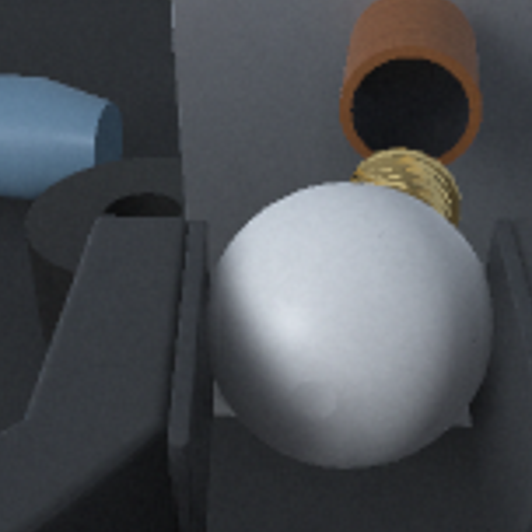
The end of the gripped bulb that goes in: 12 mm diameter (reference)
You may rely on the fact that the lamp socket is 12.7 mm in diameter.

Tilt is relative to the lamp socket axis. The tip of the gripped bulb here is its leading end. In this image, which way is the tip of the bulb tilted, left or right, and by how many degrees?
Right, 8.4 degrees

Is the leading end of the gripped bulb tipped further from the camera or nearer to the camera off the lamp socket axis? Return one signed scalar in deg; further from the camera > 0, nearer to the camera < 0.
7.7

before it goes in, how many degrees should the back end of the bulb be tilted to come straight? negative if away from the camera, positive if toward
-7.7°

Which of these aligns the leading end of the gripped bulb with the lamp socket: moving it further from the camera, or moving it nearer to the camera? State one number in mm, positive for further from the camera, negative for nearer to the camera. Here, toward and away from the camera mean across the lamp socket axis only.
-5

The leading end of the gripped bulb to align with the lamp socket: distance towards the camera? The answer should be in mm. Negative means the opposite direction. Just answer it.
5
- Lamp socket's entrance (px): x=410, y=111
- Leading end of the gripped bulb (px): x=404, y=202
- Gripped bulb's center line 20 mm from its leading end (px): x=364, y=291
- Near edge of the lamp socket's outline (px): x=412, y=57
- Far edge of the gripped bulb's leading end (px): x=400, y=253
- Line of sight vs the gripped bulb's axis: 24.4 degrees
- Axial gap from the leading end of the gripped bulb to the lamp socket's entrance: 10 mm
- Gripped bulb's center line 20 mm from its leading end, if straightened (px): x=397, y=321
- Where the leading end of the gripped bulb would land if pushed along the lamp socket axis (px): x=406, y=152
